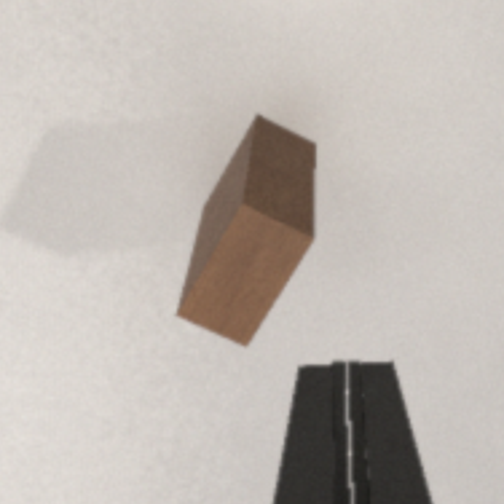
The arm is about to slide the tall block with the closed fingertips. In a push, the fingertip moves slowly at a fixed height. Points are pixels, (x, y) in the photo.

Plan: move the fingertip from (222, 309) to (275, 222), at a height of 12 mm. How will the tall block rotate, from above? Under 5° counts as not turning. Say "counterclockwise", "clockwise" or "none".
counterclockwise
